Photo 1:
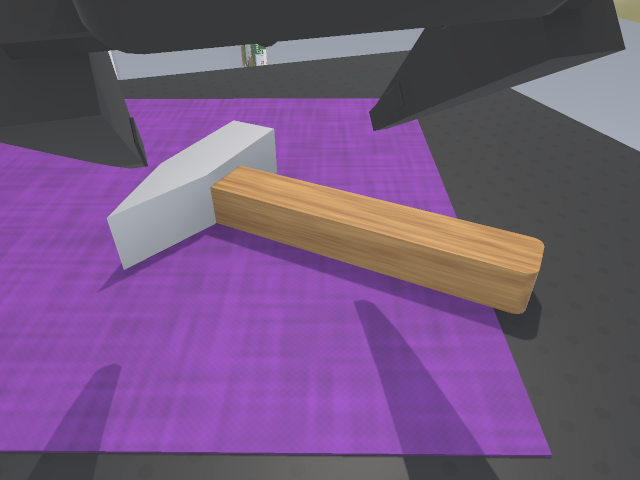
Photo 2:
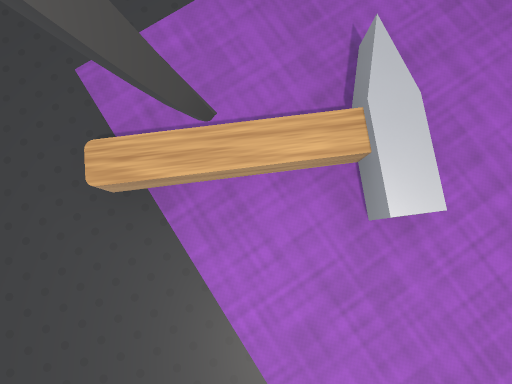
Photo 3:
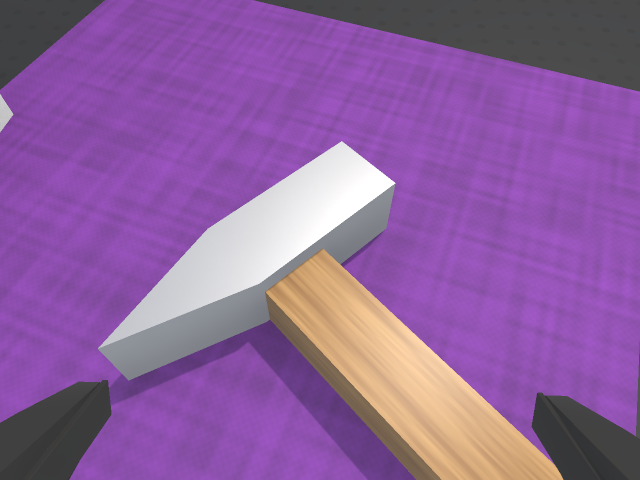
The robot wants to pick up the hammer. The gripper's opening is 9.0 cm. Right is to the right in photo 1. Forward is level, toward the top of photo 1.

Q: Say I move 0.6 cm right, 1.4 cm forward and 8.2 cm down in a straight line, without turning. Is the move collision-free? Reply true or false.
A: false
